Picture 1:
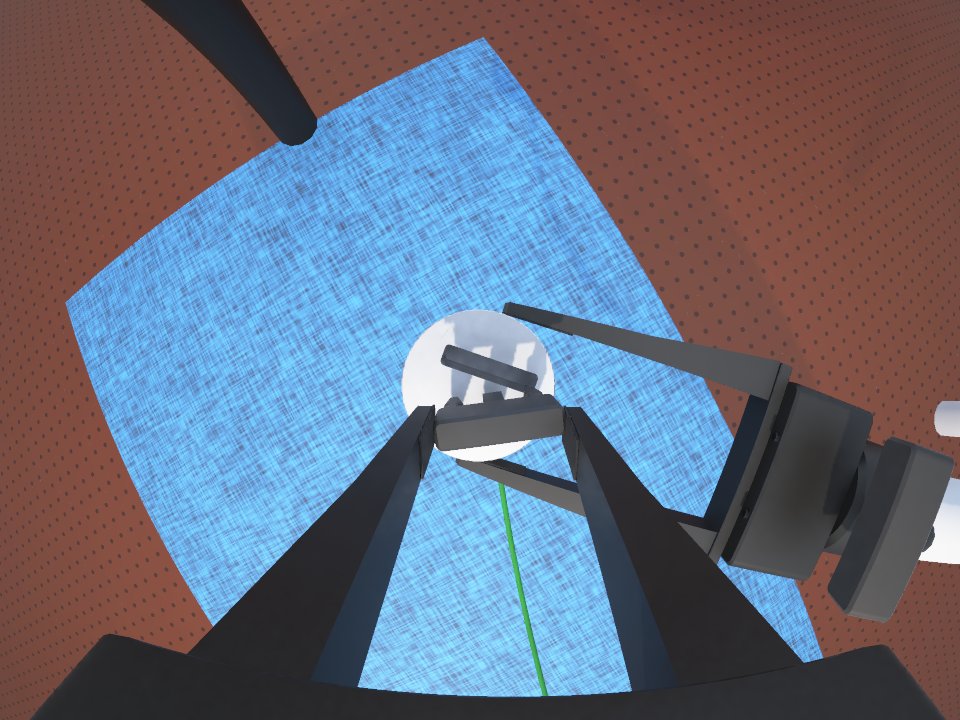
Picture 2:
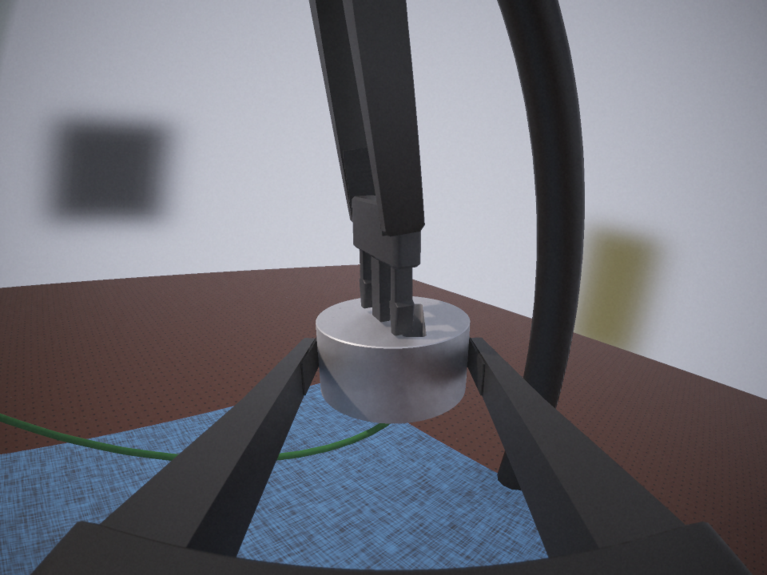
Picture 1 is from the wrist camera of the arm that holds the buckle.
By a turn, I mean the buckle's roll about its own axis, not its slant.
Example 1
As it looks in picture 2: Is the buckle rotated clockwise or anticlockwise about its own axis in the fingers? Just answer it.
anticlockwise
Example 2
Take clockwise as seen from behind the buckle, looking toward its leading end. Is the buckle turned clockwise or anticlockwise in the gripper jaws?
anticlockwise
